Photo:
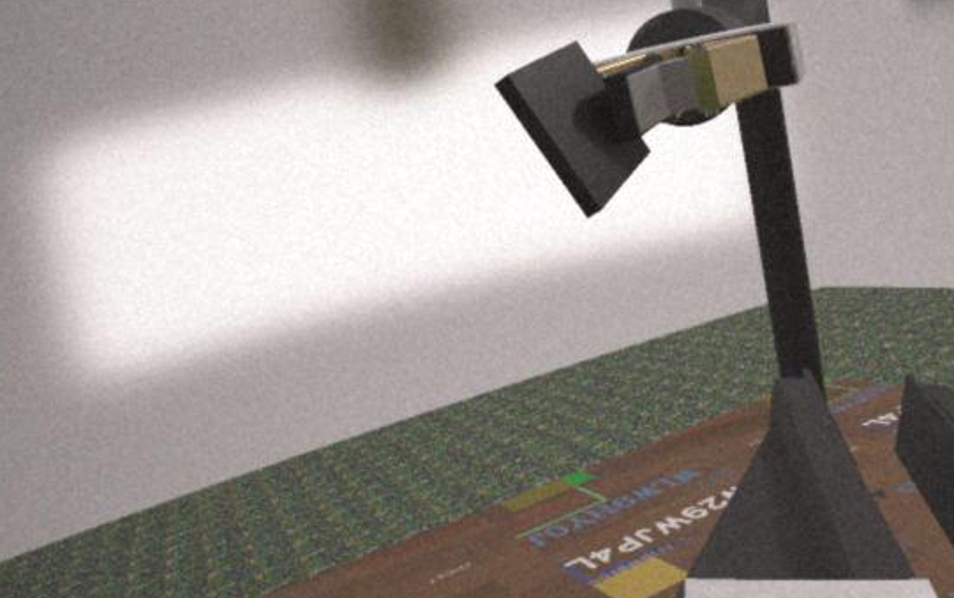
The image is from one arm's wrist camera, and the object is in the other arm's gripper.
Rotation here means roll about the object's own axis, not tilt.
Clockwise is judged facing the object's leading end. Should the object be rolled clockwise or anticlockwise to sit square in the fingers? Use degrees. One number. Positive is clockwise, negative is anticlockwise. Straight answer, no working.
+20

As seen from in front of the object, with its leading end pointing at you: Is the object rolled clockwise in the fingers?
no
